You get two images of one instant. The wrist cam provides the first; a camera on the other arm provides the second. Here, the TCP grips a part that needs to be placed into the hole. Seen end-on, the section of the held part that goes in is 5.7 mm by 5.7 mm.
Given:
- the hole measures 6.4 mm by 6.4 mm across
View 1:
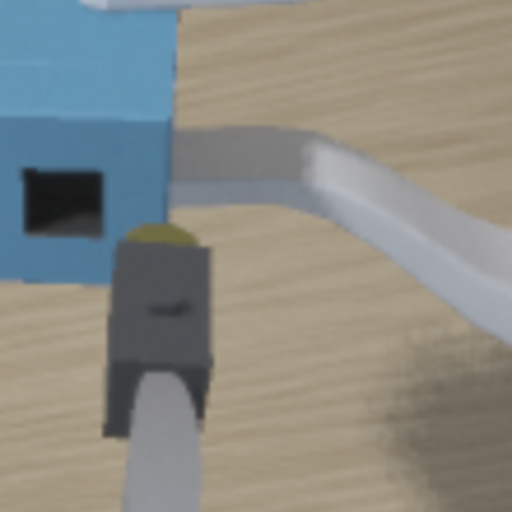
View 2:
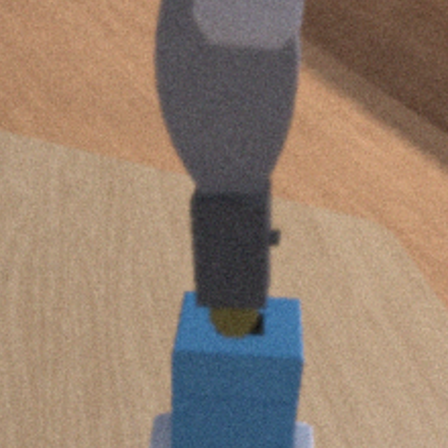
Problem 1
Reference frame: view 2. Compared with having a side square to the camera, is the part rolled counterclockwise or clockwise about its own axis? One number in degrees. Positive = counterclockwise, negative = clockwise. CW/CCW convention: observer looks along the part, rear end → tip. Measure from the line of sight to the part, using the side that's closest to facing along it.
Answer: -7
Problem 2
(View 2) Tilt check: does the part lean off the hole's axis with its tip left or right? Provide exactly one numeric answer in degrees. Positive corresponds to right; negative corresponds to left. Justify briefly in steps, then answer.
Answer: Tip at [235, 333]
30 mm back along its center line: [228, 83]
If it were straight, that would be at [252, 81]
The difference has a component of 23.0 px left
At about 9.71 px/mm, that's 23.0 / 9.71 = 2.4 mm
Its rear end leans asin(2.4 / 30) = 5° that way, so its tip points right
Final answer: 5
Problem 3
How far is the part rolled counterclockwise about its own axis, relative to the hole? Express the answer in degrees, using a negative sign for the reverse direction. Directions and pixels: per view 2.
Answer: -4
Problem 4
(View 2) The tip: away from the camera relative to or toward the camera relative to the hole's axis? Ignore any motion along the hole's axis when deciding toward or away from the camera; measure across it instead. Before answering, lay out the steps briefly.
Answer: View 2: tip at [235, 333], hole at [240, 322]
View 1: tip at [158, 234], hole at [63, 204]
Let g be the gap along the axis, d the offset away from view 2's camera, and s the offset to the right in view 2
s ≈ -0.6 mm
In view 2 it looks -1.4 mm out along the axis: 0.87 g + 0.49 d = -1.4
In view 1 it looks 8.0 mm across the axis (right is positive): -0.99 d - 0.12 s = 8.0
Solving: g = 2.9 mm, d = -8.0 mm
Final answer: Toward
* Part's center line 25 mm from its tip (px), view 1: [155, 465]
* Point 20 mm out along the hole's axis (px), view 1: [43, 363]
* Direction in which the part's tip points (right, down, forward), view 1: [0.03, -0.79, 0.61]
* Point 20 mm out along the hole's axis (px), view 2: [250, 179]
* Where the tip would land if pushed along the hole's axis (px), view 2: [234, 352]
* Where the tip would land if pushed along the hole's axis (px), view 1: [160, 213]
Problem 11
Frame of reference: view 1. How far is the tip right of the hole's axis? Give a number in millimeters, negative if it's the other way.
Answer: 8.0
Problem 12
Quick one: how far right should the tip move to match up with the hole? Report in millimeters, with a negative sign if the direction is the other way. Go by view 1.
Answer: -8.0
